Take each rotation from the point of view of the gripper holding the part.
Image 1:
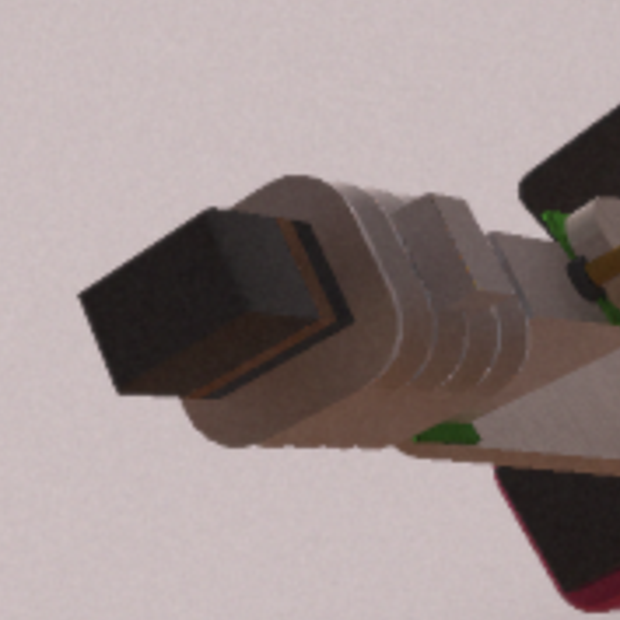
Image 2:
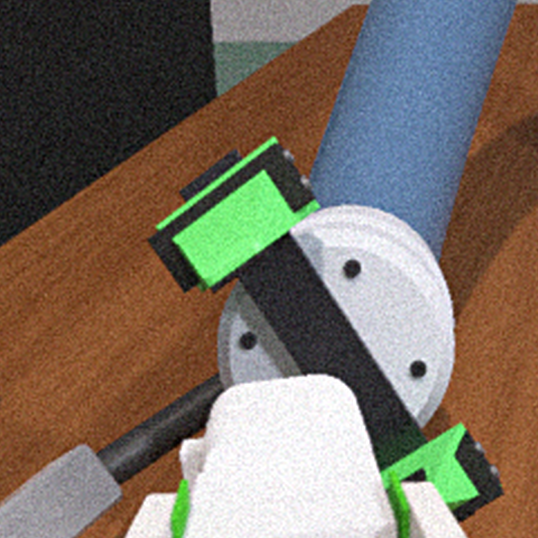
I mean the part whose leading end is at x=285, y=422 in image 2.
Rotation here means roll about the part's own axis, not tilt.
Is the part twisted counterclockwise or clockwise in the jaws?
Counterclockwise
